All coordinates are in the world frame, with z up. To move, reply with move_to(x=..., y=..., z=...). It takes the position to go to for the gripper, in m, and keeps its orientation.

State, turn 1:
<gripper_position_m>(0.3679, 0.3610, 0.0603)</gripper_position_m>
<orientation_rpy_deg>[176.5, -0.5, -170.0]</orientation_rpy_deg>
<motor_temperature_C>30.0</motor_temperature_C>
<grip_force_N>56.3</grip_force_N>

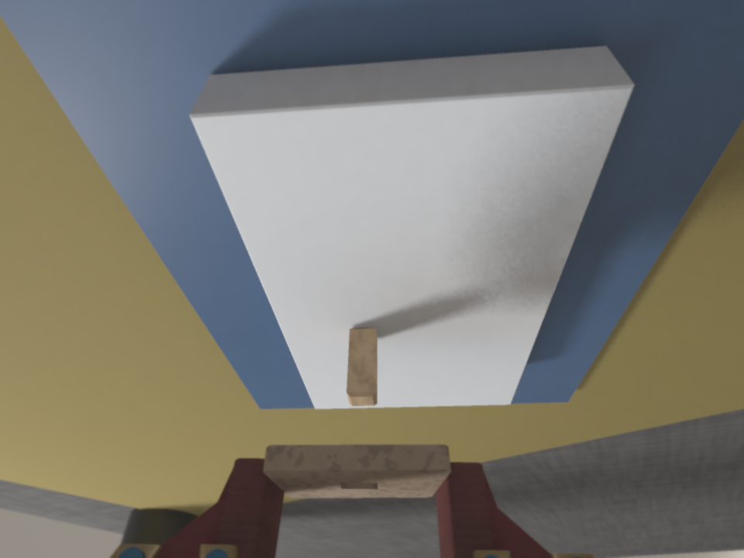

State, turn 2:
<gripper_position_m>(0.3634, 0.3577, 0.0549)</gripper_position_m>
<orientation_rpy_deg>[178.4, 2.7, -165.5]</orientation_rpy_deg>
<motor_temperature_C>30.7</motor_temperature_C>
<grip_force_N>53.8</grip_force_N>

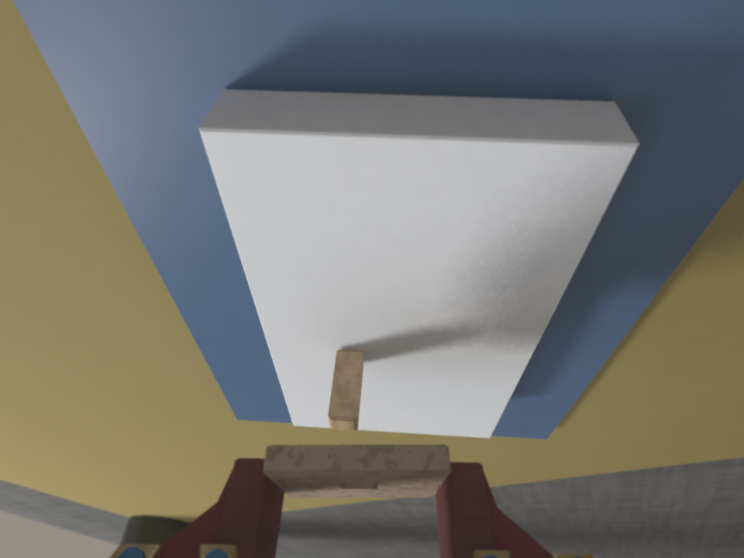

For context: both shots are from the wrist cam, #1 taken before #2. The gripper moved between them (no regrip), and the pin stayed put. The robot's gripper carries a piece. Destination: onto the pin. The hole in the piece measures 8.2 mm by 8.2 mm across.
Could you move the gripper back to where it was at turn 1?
move_to(x=0.3679, y=0.3610, z=0.0603)
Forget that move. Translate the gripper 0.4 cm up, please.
move_to(x=0.3634, y=0.3577, z=0.0589)
